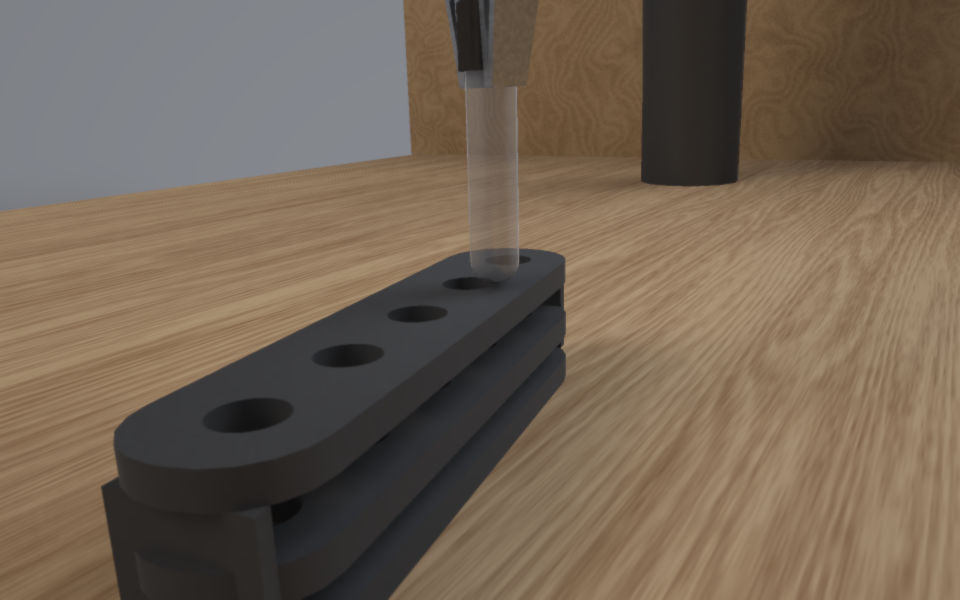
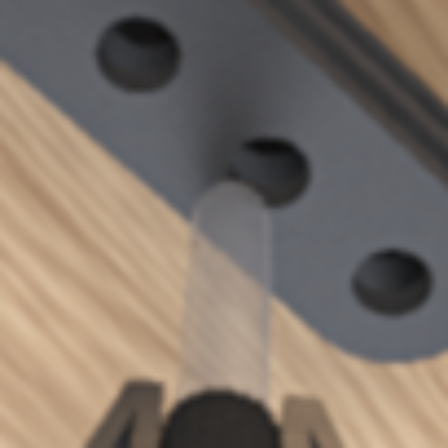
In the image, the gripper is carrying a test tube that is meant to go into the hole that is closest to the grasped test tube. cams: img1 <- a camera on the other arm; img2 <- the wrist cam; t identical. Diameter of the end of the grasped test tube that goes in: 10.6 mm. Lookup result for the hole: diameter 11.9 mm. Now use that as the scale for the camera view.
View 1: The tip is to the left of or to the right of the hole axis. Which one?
right
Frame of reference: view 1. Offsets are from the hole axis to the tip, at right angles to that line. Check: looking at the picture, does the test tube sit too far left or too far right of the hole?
Too far right
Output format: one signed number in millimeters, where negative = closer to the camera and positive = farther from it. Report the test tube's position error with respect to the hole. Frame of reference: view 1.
-3
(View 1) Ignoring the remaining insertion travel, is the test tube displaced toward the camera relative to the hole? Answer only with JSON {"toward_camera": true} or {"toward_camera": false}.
{"toward_camera": true}
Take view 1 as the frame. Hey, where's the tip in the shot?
(495, 282)
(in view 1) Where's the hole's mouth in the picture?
(468, 283)
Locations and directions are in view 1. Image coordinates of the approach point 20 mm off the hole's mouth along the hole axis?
(465, 193)
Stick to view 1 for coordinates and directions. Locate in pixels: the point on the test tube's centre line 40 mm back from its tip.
(491, 94)
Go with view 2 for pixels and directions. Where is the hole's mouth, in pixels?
(269, 173)
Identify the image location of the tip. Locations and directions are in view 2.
(231, 200)
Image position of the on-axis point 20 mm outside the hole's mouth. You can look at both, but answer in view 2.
(269, 260)
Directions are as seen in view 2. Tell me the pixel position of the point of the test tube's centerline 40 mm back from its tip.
(222, 404)
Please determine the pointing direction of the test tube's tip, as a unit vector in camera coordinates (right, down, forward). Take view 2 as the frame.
[0.07, -0.39, 0.92]
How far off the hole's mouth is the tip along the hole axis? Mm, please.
1 mm
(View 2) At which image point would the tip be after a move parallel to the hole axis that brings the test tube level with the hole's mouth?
(231, 197)
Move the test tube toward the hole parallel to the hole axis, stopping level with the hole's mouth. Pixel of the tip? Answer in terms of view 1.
(495, 286)
